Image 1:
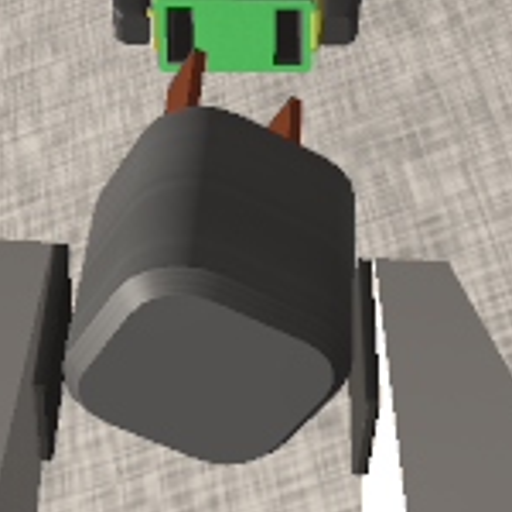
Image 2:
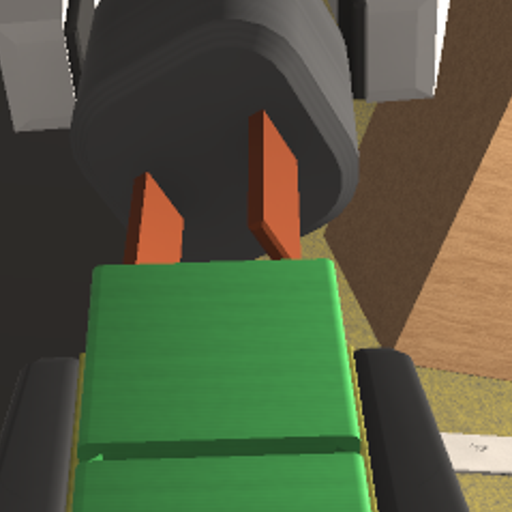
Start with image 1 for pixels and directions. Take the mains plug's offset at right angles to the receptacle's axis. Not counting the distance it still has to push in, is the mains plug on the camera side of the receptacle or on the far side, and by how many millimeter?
On the far side, 2.2 mm.
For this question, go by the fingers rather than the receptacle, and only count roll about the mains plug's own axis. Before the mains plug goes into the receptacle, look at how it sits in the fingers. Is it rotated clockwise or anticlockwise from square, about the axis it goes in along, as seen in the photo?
It's rotated clockwise from square.
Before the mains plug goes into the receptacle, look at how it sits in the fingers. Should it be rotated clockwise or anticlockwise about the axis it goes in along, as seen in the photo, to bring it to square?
It should be rotated anticlockwise.
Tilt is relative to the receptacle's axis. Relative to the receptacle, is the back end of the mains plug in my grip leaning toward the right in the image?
No
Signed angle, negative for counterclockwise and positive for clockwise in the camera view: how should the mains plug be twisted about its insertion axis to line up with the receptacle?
-31°
